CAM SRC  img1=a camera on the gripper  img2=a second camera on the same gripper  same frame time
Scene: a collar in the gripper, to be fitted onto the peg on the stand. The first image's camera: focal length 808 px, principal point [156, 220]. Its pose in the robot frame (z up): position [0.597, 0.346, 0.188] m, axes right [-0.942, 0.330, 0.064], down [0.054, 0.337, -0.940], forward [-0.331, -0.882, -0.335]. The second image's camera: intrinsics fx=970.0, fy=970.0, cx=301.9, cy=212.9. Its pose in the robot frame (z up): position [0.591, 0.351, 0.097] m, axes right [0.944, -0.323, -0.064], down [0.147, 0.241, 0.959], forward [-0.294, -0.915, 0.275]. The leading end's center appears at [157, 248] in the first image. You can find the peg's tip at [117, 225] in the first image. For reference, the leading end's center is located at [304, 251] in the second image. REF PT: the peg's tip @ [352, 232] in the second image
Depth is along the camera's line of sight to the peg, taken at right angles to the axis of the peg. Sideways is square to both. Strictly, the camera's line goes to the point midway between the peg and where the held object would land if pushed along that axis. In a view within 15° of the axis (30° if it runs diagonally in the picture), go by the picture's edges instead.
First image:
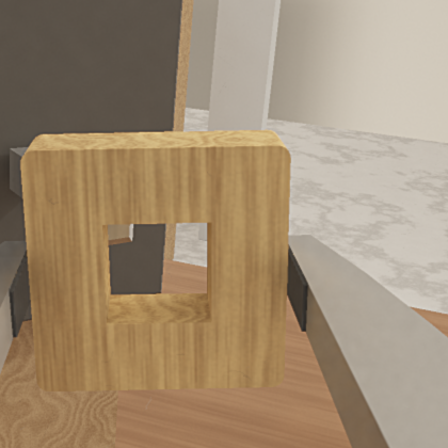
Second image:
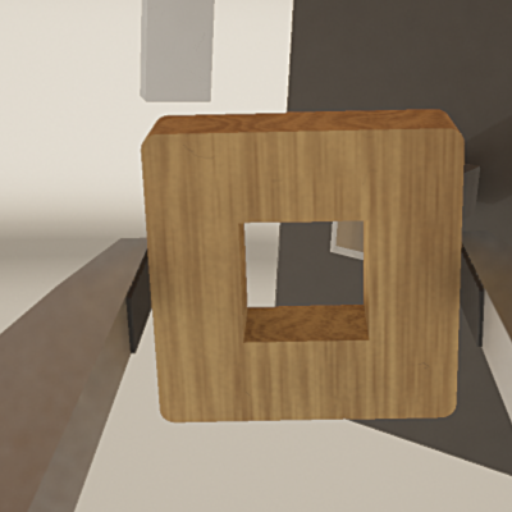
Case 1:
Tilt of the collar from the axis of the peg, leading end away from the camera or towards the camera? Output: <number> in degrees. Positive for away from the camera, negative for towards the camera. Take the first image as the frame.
28
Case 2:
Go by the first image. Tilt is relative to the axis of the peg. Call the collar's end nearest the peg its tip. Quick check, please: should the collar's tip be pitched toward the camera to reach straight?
Yes
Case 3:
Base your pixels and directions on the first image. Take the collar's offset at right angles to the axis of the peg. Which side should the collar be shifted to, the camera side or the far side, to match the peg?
The camera side, 1 mm.
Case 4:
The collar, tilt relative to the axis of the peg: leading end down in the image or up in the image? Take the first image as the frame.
up
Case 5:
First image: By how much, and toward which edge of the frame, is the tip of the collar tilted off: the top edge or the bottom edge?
16° toward the top edge
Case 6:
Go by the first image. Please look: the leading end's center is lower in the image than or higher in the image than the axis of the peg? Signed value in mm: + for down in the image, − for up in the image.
0
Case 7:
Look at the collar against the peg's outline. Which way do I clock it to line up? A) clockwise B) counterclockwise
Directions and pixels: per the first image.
A
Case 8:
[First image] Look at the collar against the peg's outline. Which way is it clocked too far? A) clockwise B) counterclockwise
B
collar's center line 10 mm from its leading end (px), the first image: [158, 270]
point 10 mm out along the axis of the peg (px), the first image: [146, 244]
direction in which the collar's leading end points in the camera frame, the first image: [0.00, -0.31, 0.95]
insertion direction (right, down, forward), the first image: [-0.53, -0.32, 0.79]
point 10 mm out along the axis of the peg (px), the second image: [318, 248]
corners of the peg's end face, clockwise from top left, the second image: [338, 212], [369, 219], [366, 253], [335, 245]
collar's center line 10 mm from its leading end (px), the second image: [305, 278]
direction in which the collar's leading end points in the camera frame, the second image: [0.00, -0.31, 0.95]
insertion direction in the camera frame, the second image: [0.52, -0.20, 0.83]
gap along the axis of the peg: 12 mm
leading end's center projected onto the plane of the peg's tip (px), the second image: [347, 231]
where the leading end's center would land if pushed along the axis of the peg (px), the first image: [120, 224]
